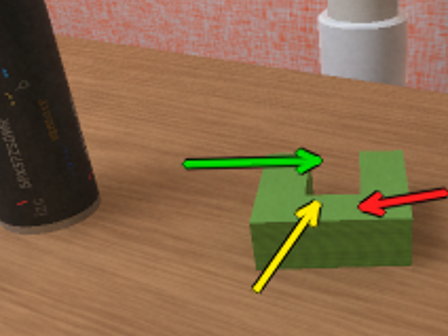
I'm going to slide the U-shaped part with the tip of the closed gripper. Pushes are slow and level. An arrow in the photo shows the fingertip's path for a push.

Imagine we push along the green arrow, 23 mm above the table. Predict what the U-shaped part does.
It slides, and turns clockwise by about 25° (seen from above).
